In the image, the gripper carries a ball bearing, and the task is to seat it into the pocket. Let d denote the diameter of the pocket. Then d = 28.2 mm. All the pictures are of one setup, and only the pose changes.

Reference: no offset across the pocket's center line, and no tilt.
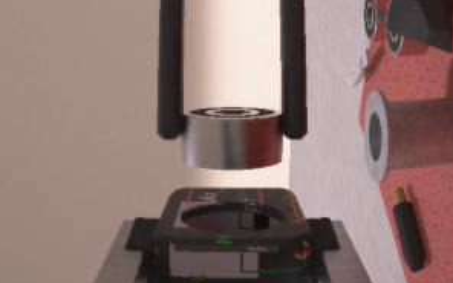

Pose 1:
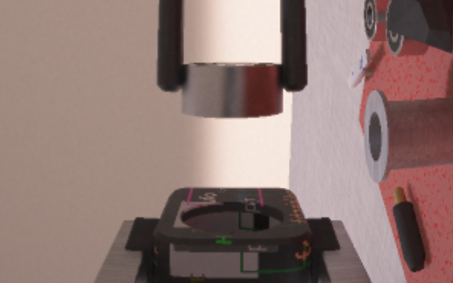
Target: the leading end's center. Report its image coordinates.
(232,111)
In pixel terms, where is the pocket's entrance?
(232,216)

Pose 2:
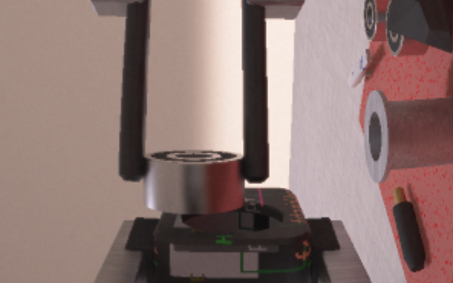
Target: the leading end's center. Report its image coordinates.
(194,202)
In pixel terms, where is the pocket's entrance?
(232,216)

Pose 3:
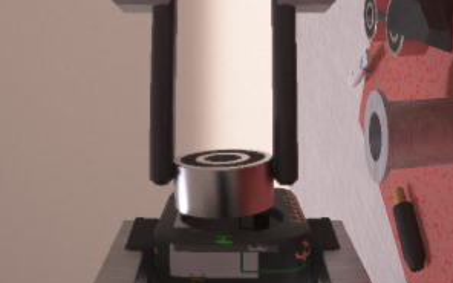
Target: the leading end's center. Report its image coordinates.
(225,203)
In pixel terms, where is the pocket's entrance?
(232,216)

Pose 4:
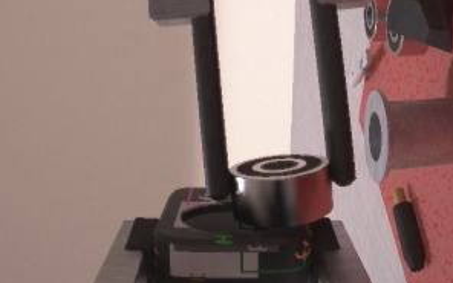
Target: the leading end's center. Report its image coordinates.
(283,210)
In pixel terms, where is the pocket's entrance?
(232,216)
